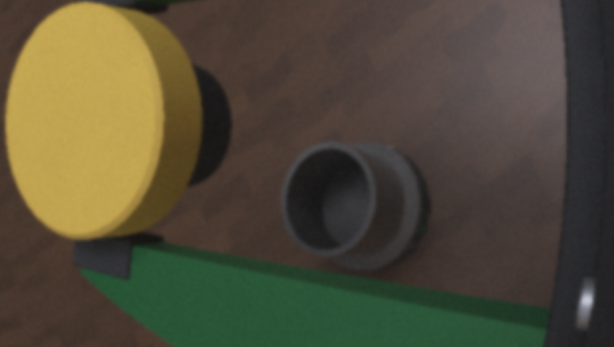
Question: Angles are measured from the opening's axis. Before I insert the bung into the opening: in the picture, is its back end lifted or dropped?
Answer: Dropped
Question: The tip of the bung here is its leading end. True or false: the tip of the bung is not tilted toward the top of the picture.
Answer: False
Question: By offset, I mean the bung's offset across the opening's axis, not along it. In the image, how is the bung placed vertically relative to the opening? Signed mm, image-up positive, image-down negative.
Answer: +10.3 mm
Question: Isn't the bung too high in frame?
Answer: Yes
